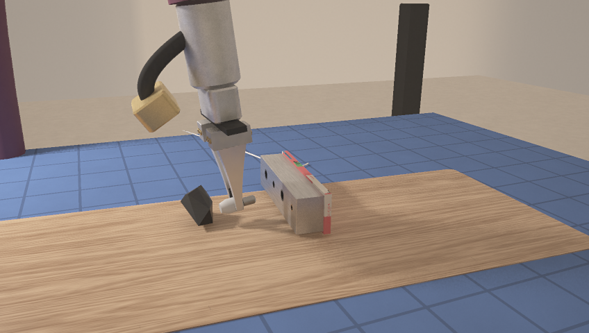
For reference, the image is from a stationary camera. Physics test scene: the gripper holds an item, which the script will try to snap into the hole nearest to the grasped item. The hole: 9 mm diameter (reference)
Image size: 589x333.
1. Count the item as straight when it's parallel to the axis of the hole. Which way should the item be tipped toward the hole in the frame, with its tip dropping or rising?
dropping
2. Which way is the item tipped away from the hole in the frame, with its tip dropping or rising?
rising
